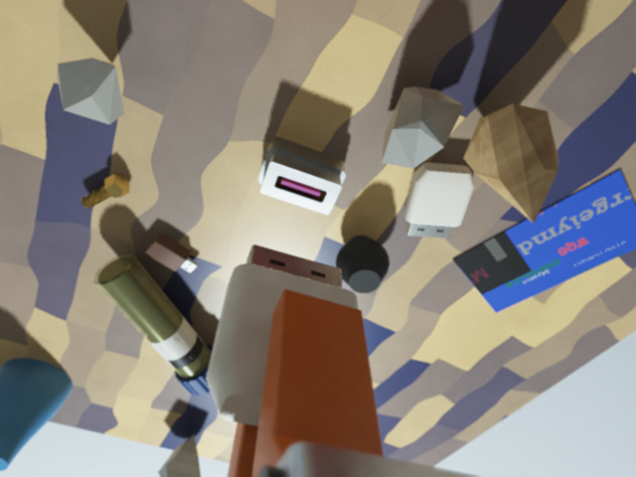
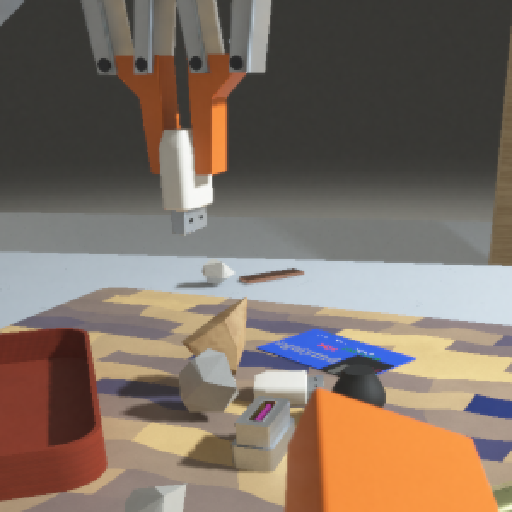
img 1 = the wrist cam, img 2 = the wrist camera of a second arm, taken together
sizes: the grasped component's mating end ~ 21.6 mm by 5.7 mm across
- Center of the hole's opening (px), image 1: [300, 189]
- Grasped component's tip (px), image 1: [294, 264]
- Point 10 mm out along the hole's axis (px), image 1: [299, 202]
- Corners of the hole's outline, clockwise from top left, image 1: [278, 174], [328, 191], [322, 203], [273, 187]
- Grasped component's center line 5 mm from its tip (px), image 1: [293, 279]
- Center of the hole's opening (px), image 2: [263, 410]
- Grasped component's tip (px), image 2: [190, 229]
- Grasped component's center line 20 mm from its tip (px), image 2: [187, 176]
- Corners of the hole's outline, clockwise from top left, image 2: [264, 400], [277, 401], [261, 421], [247, 419]
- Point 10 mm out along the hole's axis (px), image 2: [262, 389]
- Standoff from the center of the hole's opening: 78.7 mm
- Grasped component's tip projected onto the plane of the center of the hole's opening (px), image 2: [204, 411]
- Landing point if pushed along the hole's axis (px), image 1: [305, 130]

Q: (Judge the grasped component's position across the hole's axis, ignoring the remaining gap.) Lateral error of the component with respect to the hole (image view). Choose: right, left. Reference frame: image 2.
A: Left

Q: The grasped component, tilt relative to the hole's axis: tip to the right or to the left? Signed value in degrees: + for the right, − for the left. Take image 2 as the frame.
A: -1

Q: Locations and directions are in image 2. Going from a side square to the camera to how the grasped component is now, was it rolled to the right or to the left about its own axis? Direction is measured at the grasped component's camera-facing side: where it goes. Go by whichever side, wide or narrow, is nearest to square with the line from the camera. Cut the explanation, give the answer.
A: Left

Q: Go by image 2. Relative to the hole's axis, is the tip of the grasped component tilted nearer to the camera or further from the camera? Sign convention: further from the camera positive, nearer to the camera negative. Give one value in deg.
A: -1

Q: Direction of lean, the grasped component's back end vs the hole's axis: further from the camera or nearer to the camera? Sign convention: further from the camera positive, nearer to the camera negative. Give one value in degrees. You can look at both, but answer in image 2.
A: +1

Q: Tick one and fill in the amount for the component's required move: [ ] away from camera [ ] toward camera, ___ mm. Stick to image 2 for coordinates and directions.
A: Toward camera, 3.1 mm

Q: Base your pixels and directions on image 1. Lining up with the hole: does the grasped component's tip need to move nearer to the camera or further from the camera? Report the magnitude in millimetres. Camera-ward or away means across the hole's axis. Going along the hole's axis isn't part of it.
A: 26.2 mm further

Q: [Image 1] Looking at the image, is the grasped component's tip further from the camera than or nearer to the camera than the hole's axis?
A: Nearer
